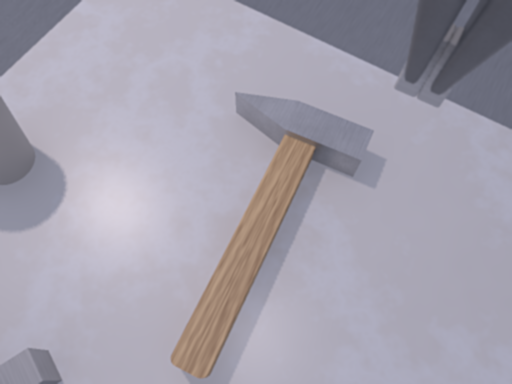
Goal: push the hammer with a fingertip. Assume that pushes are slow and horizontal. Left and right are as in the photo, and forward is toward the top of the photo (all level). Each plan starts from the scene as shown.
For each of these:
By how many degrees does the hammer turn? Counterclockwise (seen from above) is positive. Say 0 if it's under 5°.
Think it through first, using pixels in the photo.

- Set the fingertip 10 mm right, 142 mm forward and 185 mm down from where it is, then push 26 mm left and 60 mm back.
Center of mass: [305, 143]
Path: [329, 88] to [304, 145]
The line of the push goes through the center of mass.
That leaves almost no lever to turn it.
Answer: 0

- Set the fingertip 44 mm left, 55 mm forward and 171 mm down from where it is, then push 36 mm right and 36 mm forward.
Center of mass: [305, 143]
Path: [271, 166] to [314, 128]
The line of the push goes through the center of mass.
That leaves almost no lever to turn it.
Answer: 0

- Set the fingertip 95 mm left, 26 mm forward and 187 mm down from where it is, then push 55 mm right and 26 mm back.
Center of mass: [305, 143]
Path: [207, 207] to [277, 239]
Looking along the push, its line passes 86 mm right of the center of mass.
Pushing on the right turns it counterclockwise.
Answer: 23

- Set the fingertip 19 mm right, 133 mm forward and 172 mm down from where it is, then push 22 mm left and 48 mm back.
Center of mass: [305, 143]
Path: [343, 88] to [321, 135]
Looking along the push, its line passes 10 mm left of the center of mass.
Pushing on the left turns it clockwise.
Answer: -7

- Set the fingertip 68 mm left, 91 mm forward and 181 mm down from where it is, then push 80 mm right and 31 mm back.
Center of mass: [305, 143]
Path: [243, 134] to [341, 168]
Looking along the push, its line passes 12 mm right of the center of mass.
Pushing on the right turns it counterclockwise.
Answer: 37

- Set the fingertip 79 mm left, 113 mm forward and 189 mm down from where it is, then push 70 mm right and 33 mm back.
Center of mass: [305, 143]
Path: [230, 117] to [311, 151]
Looking along the push, its line passes 1 mm right of the center of mass.
That leaves almost no lever to turn it.
Answer: 0

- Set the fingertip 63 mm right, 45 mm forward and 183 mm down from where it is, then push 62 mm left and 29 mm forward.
Center of mass: [305, 143]
Path: [404, 186] to [325, 153]
Looking along the push, its line passes 1 mm left of the center of mass.
That leaves almost no lever to turn it.
Answer: 0
